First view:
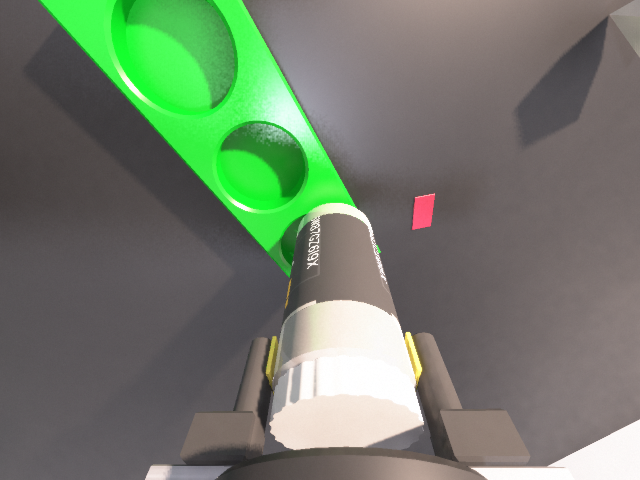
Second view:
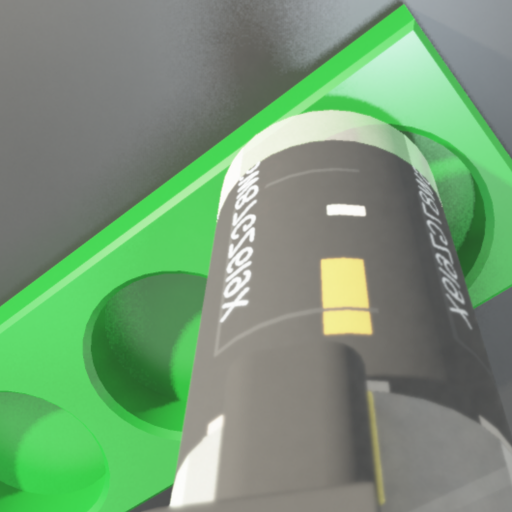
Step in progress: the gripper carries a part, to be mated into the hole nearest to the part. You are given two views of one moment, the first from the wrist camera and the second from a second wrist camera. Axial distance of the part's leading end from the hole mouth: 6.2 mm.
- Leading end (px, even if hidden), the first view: (334, 235)
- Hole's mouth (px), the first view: (317, 246)
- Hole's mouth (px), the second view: (380, 231)
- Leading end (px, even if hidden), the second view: (327, 204)
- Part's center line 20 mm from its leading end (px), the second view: (330, 248)
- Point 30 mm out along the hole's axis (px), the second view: (388, 284)
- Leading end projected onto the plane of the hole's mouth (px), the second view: (327, 195)
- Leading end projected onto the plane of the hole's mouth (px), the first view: (332, 231)
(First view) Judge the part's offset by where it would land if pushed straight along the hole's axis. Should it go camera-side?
No.
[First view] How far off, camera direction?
9 mm too close to the camera.
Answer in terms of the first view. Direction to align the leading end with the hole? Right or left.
Left
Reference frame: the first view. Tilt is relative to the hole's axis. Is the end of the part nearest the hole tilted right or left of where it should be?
right
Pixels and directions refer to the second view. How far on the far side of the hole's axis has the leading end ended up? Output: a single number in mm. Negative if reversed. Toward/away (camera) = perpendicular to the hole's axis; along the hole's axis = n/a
-12
